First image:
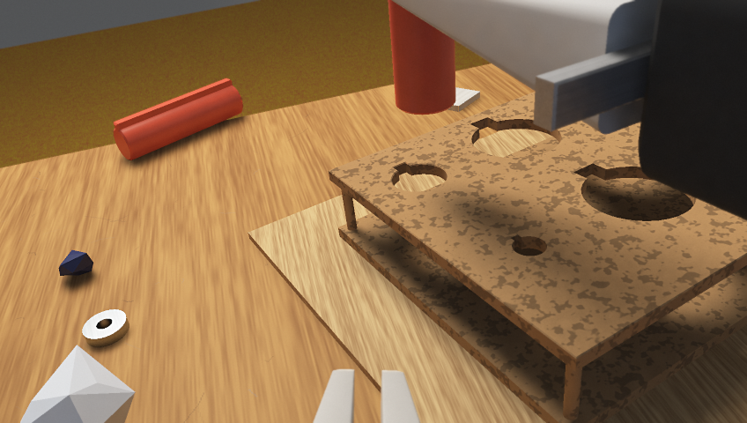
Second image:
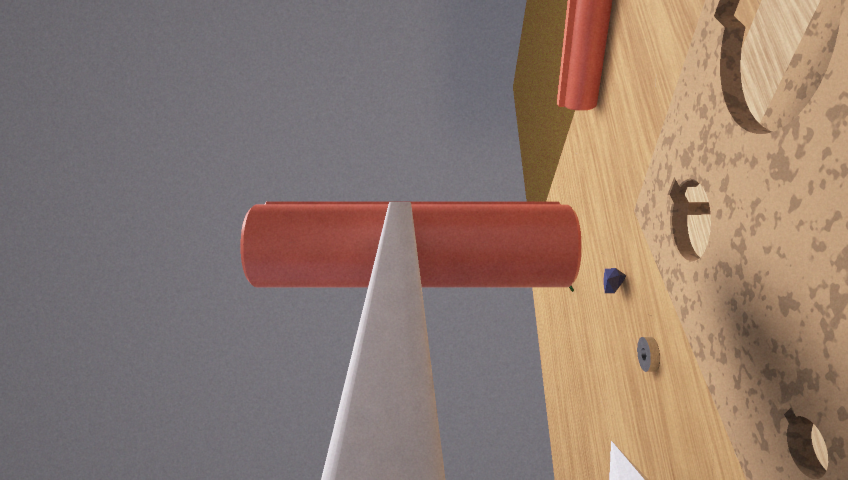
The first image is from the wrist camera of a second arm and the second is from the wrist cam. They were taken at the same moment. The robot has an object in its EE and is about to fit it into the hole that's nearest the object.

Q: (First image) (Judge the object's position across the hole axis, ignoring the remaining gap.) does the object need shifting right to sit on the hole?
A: no
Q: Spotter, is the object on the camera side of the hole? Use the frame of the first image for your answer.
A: Yes
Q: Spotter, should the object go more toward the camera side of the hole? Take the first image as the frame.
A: No
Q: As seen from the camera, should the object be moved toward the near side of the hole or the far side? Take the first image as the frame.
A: far
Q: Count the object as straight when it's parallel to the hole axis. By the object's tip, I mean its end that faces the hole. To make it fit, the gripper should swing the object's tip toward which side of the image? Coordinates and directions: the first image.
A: Right
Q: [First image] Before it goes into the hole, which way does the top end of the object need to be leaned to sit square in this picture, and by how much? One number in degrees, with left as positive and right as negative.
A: 1.7°
